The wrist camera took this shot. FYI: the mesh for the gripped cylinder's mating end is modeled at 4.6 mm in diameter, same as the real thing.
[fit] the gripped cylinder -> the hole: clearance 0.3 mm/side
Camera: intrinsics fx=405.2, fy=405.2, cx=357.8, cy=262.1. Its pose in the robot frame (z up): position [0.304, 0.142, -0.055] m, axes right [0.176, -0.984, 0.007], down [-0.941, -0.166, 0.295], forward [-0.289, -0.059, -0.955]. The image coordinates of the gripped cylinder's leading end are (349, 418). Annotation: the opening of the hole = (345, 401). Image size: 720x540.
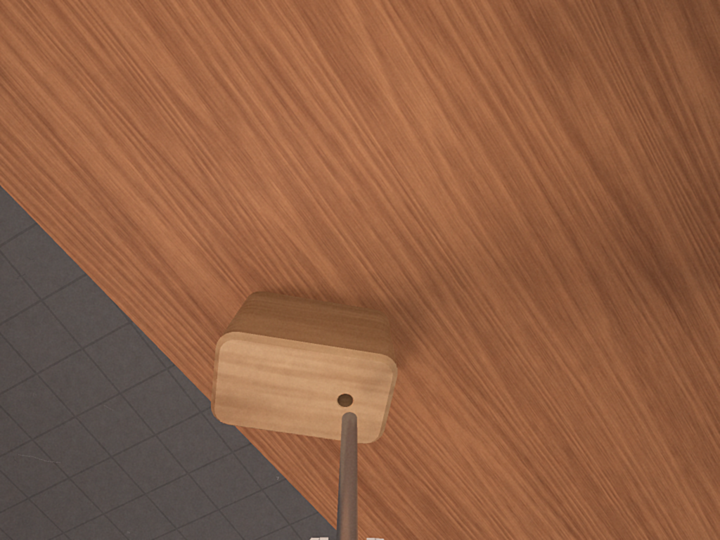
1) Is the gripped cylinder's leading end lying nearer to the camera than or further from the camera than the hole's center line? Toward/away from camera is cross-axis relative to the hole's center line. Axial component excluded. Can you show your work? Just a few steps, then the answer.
Tip at (349, 418), hole at (345, 401)
Gap along the axis ≈ 11.2 mm
Pushed straight in, it lands at (350, 395)
Its miss has a component of 6.0 px nearer to the camera
Scale that way ≈ 2.62 px/mm
Offset = 6.0 / 2.62 = 2.3 mm
So: Nearer

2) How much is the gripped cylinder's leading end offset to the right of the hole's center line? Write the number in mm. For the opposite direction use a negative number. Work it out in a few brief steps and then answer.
Tip at (349, 418), hole at (345, 401)
Gap along the axis ≈ 11.2 mm
Pushed straight in, it lands at (350, 395)
Its miss has a component of 4.5 px to the right
Scale that way ≈ 3.06 px/mm
Offset = 4.5 / 3.06 = 1.5 mm
So: 1.5

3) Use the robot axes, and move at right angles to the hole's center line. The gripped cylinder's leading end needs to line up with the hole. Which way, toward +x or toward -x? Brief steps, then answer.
Move to the right ≈ -1.5 mm, along [0.14, -0.99, 0.00]
Move further from the camera ≈ 2.3 mm, along [-0.99, -0.14, 0.00]
x: -1.5 × 0.14 + 2.3 × -0.99 = -2.5 mm
So: -x

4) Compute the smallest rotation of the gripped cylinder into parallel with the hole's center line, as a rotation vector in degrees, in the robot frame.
[0, 0, 0]

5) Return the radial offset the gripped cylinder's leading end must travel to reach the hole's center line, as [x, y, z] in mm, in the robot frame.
[-2.5, 1.1, 0.0]
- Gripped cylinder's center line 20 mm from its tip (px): (348, 471)
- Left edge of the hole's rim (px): (337, 400)
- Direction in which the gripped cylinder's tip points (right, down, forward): [-0.01, -0.30, 0.95]
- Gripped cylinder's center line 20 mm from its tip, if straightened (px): (348, 470)
